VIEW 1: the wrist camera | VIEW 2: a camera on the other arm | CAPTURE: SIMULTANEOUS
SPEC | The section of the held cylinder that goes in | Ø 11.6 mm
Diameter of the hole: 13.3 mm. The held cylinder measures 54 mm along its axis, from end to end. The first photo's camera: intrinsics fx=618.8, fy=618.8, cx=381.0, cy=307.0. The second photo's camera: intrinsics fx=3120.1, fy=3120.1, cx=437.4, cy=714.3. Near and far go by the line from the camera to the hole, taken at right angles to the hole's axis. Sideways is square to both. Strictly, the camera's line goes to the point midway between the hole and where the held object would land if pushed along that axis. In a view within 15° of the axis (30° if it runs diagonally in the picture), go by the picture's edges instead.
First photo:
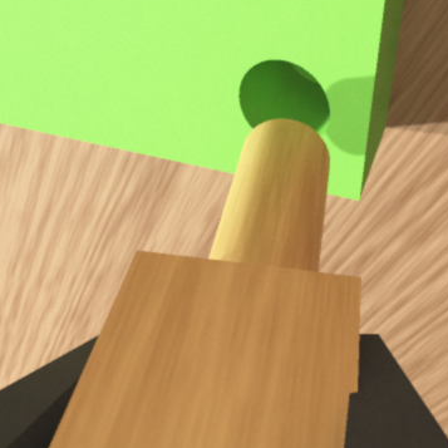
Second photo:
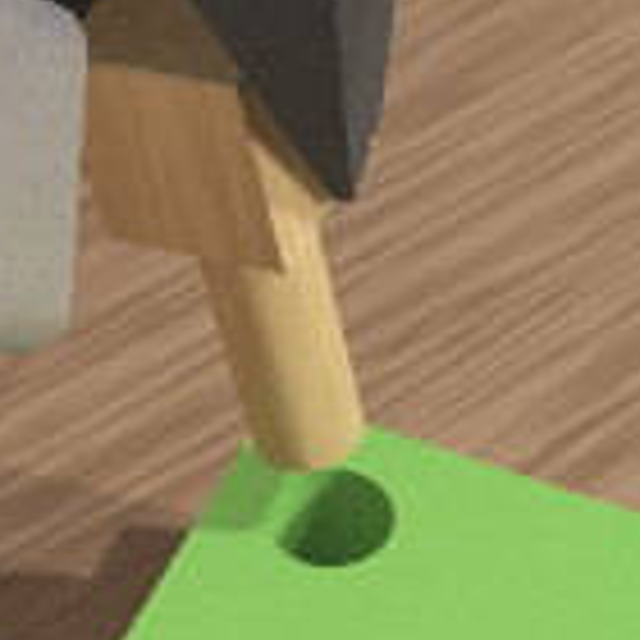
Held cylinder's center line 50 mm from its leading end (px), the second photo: (201, 40)
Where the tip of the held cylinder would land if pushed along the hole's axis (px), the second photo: (309, 493)
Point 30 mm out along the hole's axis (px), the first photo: (203, 234)
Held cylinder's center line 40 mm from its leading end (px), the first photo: (236, 402)
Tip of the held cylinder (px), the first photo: (286, 158)
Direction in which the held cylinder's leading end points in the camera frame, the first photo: [0.00, -0.70, 0.71]
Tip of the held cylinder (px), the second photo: (308, 431)
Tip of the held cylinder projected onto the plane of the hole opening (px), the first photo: (305, 124)
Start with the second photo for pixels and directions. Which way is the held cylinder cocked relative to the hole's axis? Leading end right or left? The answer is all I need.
Right
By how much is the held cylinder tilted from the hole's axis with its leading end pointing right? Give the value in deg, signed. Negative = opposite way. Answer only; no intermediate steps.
10
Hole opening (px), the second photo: (330, 517)
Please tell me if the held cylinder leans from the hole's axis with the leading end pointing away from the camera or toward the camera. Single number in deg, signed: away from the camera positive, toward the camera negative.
-3
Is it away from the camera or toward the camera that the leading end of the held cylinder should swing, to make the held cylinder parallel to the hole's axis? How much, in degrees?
Away, 3°
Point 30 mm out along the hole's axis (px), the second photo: (326, 314)
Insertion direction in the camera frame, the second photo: [-0.01, 0.60, 0.80]
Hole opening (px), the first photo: (284, 106)
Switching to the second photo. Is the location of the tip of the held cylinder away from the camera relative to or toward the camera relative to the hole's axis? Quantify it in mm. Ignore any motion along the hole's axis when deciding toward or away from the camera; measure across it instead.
Away, 3 mm
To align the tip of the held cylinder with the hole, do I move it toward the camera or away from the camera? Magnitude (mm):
Toward, 3 mm
